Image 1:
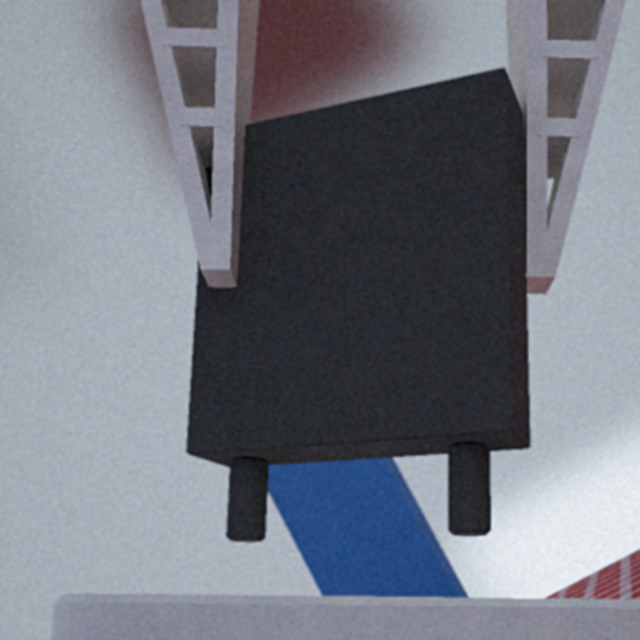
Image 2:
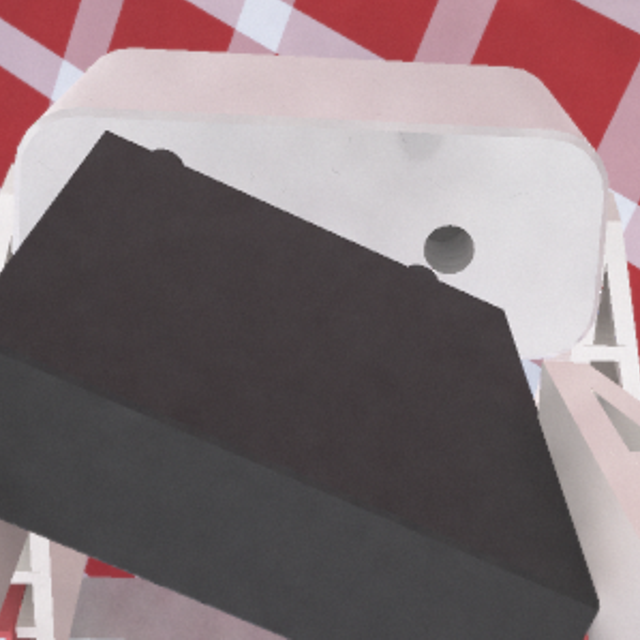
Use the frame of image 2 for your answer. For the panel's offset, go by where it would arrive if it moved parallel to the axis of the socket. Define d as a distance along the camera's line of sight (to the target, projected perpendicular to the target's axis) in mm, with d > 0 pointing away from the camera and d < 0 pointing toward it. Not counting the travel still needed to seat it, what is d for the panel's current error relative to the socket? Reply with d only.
-5.0
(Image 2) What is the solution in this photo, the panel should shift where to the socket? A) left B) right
B
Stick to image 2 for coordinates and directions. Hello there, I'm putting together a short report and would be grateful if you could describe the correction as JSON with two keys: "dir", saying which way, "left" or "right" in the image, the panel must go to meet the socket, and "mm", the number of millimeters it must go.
{"dir": "right", "mm": 3.8}
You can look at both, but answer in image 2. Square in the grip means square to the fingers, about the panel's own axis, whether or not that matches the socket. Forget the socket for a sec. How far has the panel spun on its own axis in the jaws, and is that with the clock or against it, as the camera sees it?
23 degrees with the clock
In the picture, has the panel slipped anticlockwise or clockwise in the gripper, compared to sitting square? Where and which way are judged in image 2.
clockwise
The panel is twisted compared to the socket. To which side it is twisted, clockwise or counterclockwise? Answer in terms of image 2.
Clockwise
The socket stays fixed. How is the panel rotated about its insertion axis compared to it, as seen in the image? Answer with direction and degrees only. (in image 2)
clockwise 23 degrees
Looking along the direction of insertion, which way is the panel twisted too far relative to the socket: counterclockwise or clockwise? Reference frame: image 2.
clockwise
